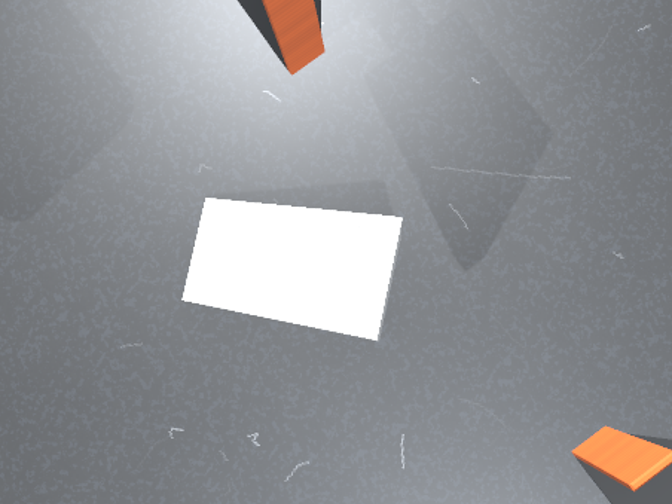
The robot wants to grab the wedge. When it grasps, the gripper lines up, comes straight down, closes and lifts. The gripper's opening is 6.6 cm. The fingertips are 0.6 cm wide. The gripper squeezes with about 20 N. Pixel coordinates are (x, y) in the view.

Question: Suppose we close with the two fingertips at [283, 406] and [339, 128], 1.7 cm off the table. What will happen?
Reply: It's held firmly, and lifts cleanly.
